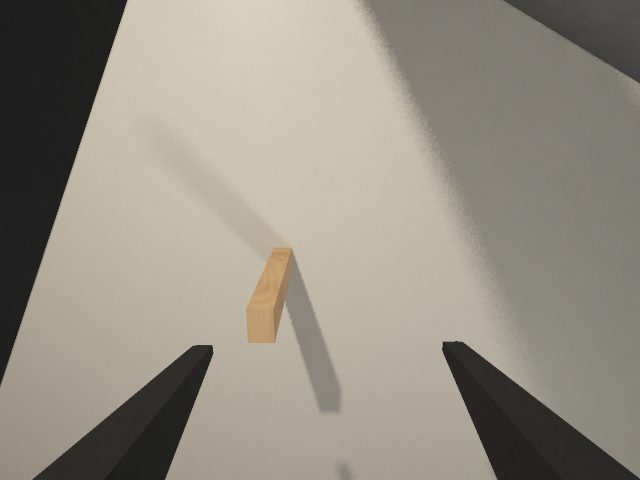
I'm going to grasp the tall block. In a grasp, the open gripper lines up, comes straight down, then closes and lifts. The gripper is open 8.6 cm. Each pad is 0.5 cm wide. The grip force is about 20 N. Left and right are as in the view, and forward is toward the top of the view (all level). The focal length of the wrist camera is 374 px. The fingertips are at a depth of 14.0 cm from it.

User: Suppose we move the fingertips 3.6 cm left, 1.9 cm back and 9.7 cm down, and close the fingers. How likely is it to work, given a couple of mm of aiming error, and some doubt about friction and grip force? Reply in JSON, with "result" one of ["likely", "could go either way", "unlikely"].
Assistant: {"result": "likely"}

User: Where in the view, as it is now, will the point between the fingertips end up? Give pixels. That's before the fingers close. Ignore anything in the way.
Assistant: (269, 292)

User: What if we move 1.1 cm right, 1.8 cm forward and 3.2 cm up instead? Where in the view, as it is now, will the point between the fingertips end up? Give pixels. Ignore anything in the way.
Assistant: (368, 352)

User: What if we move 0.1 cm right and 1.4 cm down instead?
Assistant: (328, 329)

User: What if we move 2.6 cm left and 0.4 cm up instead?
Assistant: (255, 352)

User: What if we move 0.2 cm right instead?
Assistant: (332, 347)
